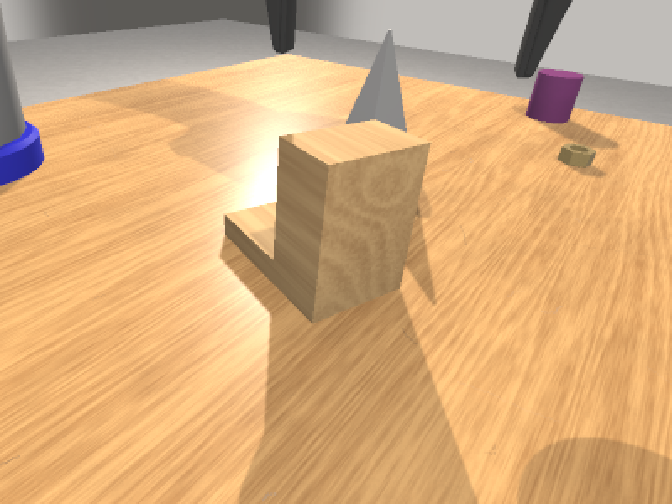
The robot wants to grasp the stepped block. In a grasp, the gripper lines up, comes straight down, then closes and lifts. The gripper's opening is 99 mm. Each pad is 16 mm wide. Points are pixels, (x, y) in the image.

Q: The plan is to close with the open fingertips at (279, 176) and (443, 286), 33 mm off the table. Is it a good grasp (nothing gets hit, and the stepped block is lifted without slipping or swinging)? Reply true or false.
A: true
